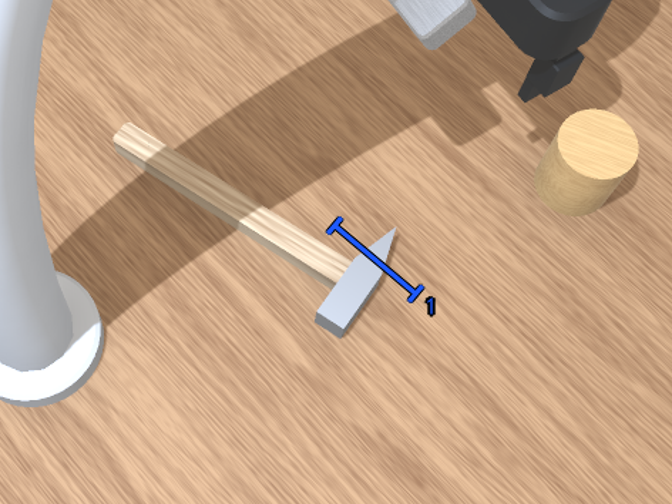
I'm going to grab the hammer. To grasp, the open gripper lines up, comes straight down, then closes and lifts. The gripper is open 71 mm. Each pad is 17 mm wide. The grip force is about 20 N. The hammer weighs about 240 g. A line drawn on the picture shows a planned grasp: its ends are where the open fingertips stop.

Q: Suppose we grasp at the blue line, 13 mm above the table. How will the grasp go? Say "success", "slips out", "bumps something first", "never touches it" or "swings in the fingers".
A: success
